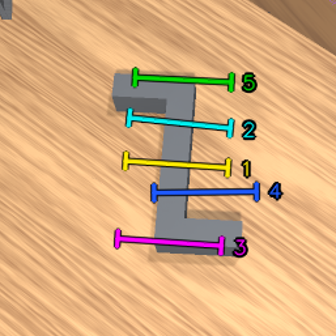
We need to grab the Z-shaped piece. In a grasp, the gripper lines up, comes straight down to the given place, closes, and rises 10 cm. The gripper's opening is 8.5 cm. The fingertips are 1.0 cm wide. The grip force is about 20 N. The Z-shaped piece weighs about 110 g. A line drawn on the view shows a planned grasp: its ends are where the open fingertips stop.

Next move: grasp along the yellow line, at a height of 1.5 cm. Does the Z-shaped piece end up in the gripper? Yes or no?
Yes
